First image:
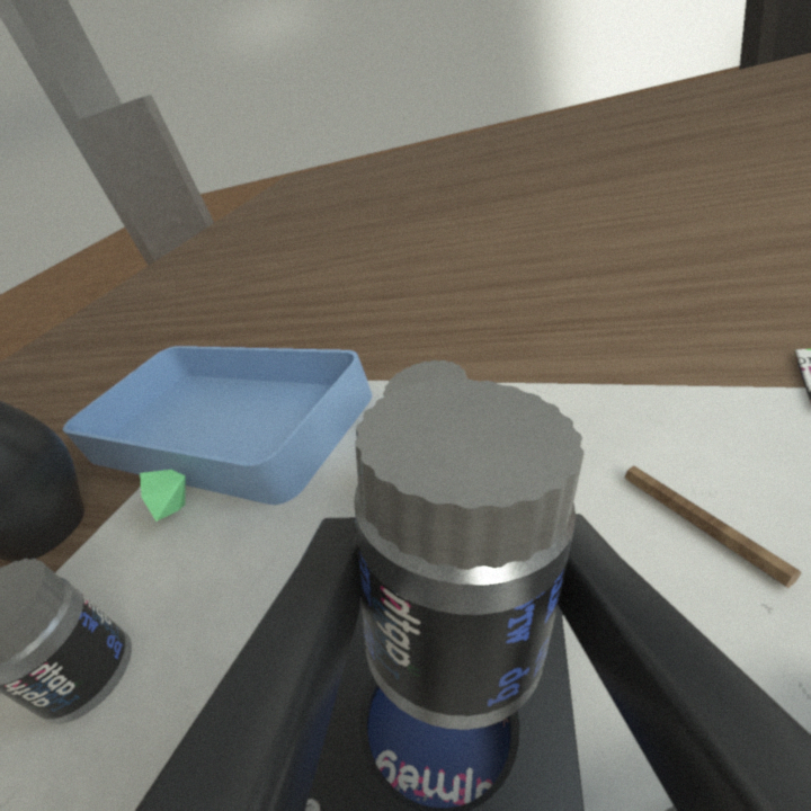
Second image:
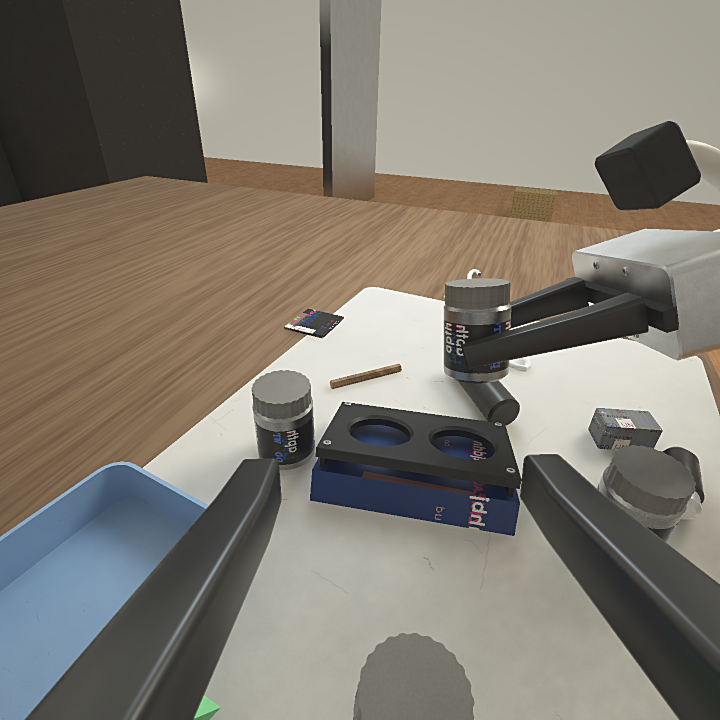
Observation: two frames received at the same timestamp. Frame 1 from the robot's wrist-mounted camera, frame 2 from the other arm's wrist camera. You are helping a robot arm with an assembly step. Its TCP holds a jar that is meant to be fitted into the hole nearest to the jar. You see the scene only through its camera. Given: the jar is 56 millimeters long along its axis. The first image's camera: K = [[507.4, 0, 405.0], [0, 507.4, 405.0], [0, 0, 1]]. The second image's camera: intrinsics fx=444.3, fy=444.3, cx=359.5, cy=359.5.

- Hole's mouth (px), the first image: (439, 715)
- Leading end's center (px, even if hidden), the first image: (453, 641)
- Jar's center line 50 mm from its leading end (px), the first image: (465, 462)
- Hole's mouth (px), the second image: (462, 441)
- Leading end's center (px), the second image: (475, 373)
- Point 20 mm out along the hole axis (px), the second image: (467, 413)
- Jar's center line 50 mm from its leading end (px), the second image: (476, 293)
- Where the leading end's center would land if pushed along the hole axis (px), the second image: (465, 440)
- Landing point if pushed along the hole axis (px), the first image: (445, 722)
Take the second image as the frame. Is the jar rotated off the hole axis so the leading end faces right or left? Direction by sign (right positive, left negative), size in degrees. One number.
7
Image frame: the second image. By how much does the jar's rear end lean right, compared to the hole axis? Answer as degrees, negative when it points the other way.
-7
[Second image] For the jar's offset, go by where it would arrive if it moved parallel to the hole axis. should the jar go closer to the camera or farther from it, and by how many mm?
closer to the camera, 2 mm
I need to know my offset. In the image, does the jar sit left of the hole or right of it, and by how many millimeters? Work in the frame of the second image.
Right of it, 1 mm
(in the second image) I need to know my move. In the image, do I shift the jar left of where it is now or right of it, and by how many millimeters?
Left of it, 1 mm
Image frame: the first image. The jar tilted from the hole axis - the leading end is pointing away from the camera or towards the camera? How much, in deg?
Towards, 8°
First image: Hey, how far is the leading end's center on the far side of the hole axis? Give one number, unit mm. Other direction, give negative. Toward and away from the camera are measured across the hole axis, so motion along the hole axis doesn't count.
-1
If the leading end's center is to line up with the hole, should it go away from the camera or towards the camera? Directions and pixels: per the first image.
Away
